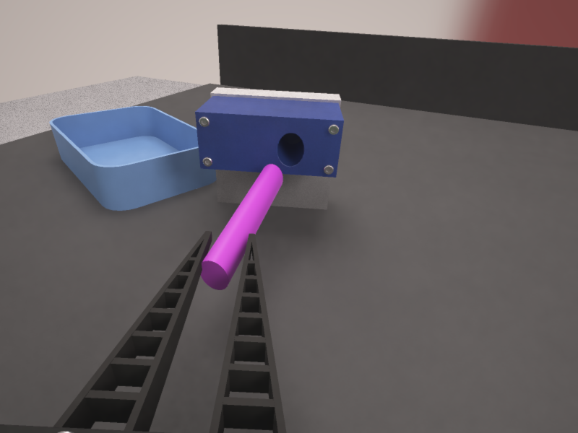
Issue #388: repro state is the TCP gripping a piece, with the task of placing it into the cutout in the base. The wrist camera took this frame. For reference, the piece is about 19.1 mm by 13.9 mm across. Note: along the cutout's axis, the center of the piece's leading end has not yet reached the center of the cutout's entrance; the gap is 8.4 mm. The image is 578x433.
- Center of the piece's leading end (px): (272, 177)
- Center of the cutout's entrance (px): (290, 150)
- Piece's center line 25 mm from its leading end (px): (258, 200)
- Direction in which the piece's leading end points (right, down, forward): [0.29, -0.60, 0.75]
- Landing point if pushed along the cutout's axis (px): (273, 171)
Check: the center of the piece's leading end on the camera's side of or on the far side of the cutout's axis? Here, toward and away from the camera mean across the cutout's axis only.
Far side
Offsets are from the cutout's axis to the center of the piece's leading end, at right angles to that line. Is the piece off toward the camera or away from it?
away
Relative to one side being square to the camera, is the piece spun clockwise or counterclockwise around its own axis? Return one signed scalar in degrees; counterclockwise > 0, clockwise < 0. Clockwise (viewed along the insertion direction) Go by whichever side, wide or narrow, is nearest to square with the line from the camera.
+25
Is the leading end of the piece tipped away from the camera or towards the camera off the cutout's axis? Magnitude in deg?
9° towards
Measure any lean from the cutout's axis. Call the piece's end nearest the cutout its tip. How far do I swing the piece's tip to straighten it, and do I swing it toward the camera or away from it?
9°, away from the camera
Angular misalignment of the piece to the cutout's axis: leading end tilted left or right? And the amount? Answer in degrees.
11° right
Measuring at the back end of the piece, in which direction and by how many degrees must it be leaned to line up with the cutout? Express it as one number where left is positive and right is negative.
-11°
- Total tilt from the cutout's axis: 14°
